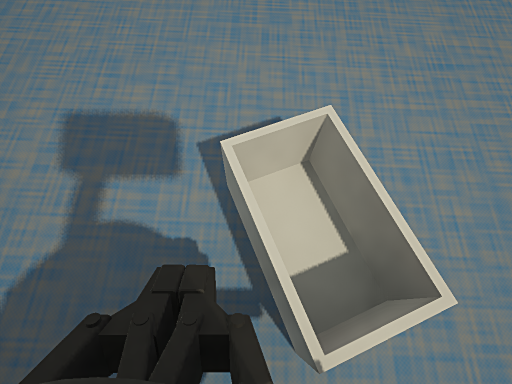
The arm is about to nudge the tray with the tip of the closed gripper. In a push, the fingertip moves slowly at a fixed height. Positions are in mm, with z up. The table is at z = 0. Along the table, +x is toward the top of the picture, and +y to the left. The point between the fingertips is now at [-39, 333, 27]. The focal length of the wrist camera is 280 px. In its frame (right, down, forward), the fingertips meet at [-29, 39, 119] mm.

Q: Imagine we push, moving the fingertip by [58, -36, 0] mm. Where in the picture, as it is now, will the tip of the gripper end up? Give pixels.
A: [270, 165]

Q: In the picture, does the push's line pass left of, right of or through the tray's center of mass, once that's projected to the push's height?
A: Left of it

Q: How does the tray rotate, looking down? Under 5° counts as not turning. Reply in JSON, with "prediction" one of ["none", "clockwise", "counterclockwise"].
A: {"prediction": "clockwise"}

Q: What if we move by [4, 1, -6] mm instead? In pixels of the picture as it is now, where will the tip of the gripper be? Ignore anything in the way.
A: [189, 276]
